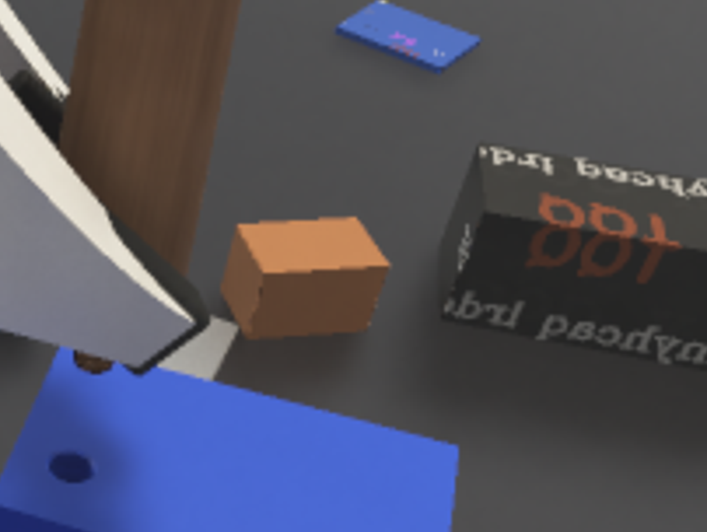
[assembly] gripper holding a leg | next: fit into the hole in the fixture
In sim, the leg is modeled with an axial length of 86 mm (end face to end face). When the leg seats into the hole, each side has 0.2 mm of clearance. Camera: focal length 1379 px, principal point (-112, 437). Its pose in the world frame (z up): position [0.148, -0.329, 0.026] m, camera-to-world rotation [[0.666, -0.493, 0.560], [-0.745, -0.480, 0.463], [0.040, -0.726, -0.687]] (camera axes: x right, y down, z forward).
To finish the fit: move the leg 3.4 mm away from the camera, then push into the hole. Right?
Not yet. That move goes the wrong way. Swing the leg's back end 5° away from the camera, pivoting on its tip. Move the leg 3.4 mm toward the camera. Then push it straight in.
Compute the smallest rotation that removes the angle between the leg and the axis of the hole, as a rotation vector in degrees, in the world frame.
[-3, 4, 0]
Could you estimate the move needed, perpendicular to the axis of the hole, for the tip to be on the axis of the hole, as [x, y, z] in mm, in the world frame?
[-3.1, -1.3, 0.0]
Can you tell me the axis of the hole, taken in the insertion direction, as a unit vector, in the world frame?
[0.00, 0.00, -1.00]
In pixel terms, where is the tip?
(93, 360)
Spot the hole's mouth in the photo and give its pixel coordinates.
(71, 465)
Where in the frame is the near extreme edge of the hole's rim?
(68, 480)
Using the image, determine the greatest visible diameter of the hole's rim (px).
43 px
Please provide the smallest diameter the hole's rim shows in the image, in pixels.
30 px
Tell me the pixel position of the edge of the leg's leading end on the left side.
(73, 356)
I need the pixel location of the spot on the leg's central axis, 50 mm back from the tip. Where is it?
(152, 56)
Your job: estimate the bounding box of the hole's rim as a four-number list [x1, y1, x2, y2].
[50, 450, 92, 480]
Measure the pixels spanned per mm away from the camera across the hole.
4.6
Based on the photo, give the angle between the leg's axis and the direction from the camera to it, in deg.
46°
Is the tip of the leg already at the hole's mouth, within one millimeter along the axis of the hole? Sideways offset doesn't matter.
No
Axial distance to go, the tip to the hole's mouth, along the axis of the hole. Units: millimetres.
18.1 mm
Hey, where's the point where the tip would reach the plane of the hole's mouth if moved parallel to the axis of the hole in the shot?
(76, 451)
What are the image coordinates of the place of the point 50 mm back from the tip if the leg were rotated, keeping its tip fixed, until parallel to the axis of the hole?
(153, 37)
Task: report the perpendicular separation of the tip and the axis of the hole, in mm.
3.4 mm
